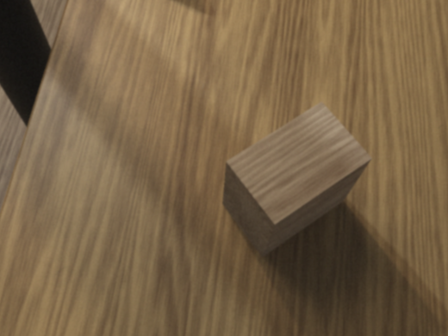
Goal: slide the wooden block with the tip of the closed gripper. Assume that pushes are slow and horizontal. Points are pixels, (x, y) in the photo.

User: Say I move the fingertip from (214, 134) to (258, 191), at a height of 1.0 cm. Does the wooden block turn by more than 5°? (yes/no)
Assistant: yes
